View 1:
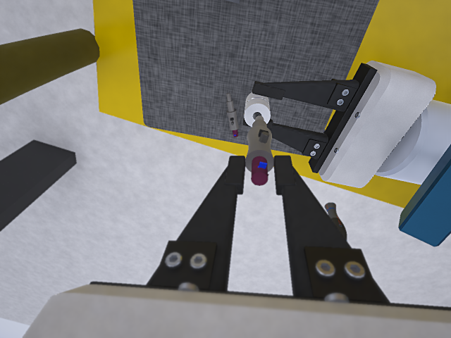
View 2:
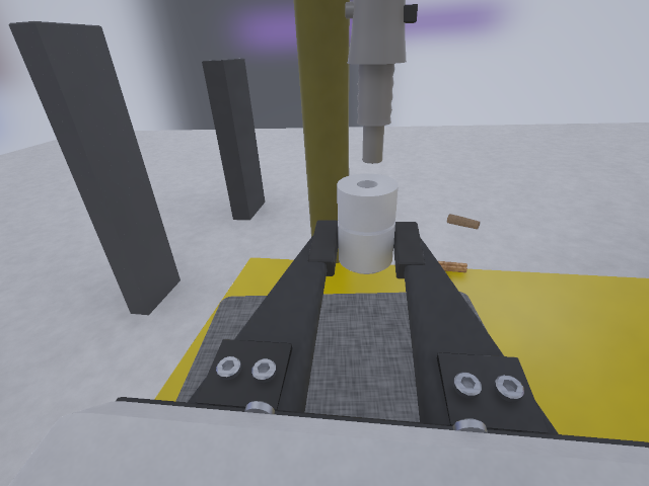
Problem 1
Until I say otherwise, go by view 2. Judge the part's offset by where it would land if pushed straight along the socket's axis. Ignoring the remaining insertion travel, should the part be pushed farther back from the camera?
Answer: Yes.
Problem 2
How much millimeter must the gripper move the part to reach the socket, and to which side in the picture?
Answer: 1.4 mm to the left
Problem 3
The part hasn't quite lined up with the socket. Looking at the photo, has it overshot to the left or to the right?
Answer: It has overshot to the right.
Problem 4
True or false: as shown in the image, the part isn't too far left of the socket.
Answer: True
